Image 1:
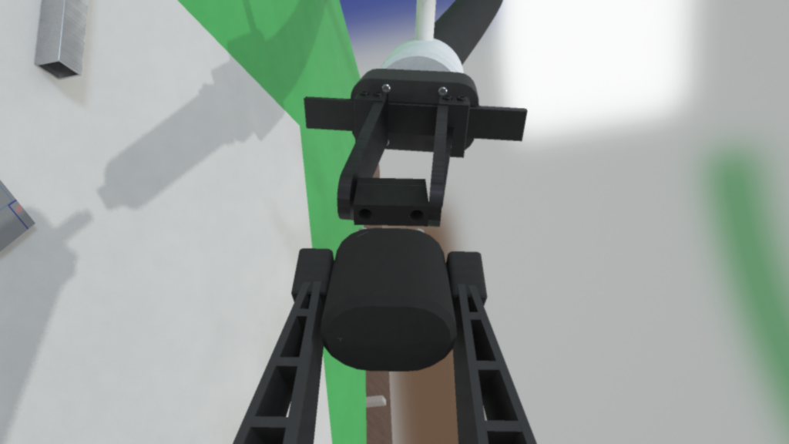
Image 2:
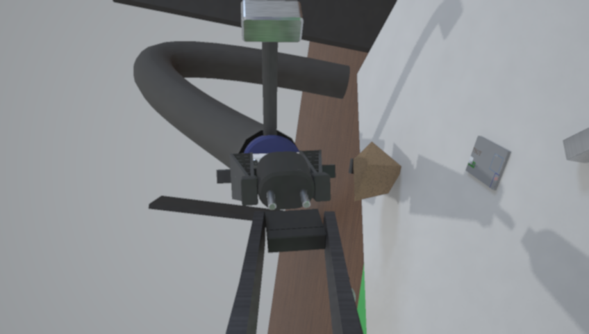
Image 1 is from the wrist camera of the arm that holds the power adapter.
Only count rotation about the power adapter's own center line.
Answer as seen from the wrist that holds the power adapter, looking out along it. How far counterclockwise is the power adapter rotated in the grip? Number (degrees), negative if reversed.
0.0
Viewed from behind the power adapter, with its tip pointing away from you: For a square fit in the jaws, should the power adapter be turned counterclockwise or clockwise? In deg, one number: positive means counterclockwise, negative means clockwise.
0.0
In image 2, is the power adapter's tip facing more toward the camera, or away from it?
toward
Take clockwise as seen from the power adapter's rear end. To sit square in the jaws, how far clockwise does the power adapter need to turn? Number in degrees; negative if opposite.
0.0
